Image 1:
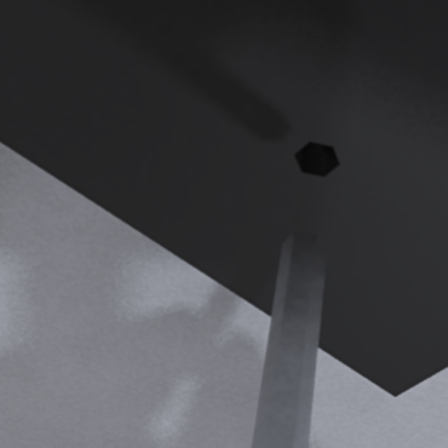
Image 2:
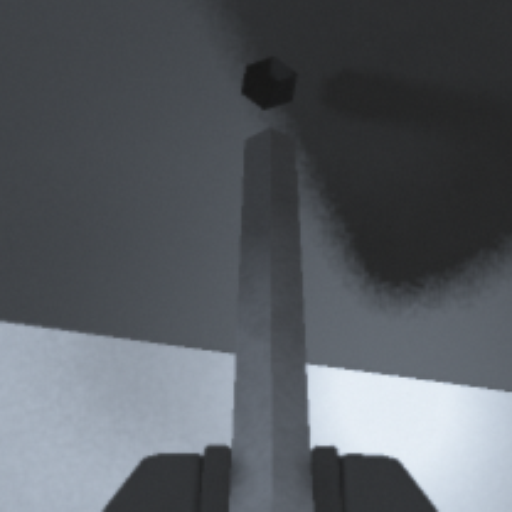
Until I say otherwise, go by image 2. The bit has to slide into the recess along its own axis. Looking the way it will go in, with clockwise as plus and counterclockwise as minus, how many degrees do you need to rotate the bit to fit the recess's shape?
+9°
